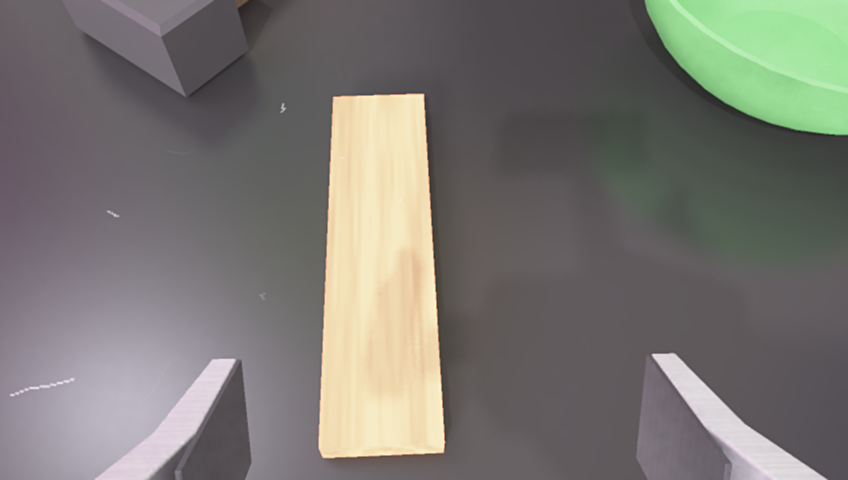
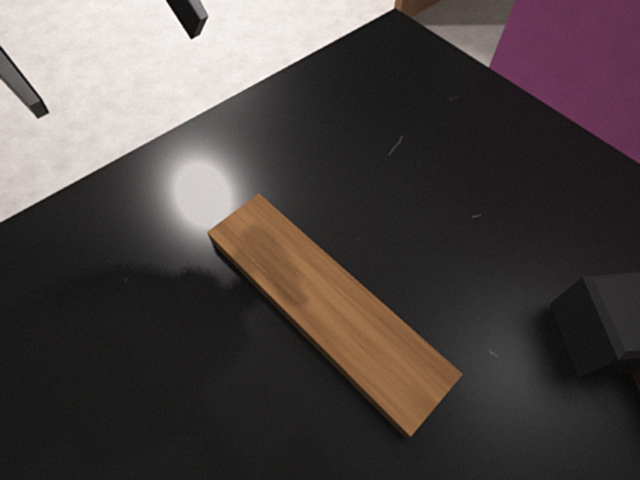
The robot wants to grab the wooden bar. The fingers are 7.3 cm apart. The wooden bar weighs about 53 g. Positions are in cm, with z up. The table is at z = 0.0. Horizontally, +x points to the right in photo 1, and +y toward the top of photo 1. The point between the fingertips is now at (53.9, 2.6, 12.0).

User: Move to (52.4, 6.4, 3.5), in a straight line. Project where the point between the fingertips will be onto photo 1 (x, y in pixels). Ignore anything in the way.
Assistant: (389, 382)

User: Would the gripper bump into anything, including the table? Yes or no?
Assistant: No
